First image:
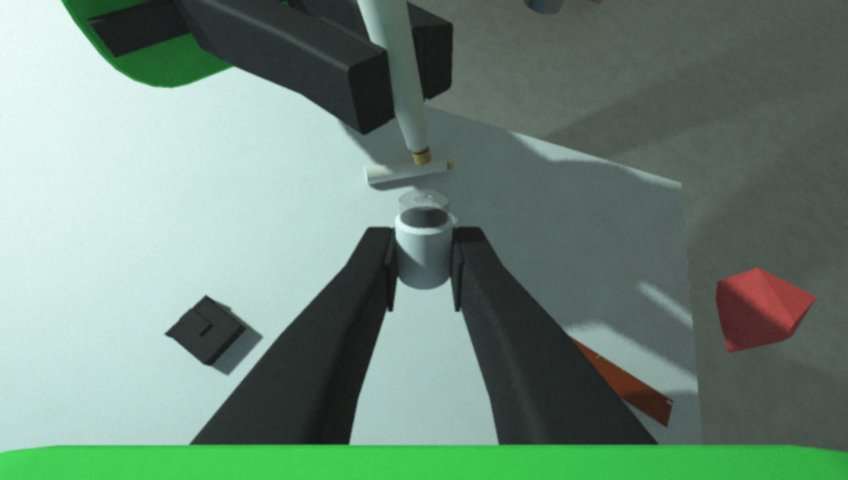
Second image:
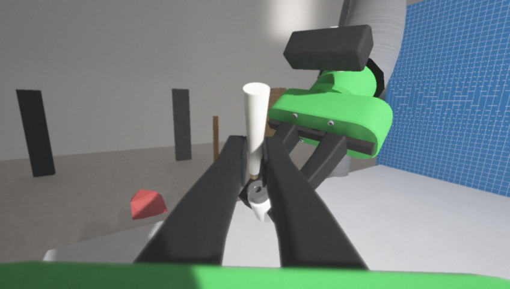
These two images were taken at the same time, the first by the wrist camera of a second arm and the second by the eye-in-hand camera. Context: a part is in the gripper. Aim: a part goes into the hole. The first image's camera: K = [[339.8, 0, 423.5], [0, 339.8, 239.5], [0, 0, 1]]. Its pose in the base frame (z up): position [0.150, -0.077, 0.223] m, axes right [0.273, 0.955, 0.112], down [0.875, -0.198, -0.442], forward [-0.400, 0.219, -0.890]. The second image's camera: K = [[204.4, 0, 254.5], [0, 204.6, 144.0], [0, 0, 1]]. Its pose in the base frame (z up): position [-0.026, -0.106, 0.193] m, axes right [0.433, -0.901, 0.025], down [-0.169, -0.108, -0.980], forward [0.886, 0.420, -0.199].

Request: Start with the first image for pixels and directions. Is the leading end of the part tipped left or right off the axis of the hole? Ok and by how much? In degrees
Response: 13° right
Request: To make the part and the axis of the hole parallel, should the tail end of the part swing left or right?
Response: right
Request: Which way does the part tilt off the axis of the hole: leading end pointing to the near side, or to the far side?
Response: far side
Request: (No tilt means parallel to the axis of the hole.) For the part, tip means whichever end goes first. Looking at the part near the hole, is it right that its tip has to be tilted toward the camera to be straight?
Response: Yes
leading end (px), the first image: x=423, y=161
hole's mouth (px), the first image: x=424, y=198
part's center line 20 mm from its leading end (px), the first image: x=405, y=91
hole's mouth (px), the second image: x=257, y=189
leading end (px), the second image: x=253, y=176
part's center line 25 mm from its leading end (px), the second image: x=254, y=148
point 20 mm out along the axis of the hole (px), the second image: x=249, y=170
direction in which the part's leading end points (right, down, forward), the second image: [-0.02, 0.76, 0.65]
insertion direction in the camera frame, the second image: [0.26, 0.74, 0.62]
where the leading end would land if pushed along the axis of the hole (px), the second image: x=258, y=188
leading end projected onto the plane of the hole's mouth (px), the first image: x=423, y=200
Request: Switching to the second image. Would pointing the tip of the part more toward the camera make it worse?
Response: No
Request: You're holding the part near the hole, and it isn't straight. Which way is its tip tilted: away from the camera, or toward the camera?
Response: away
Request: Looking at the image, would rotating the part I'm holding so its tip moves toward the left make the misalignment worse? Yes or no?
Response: Yes
